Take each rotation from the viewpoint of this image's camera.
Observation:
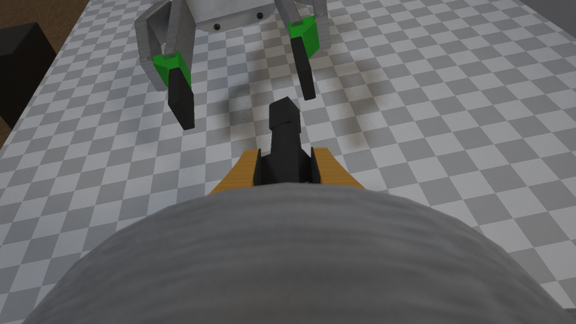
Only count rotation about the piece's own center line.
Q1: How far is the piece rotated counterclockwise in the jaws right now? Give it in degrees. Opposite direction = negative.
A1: 29.4
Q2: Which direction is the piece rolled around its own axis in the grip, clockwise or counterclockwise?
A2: Counterclockwise
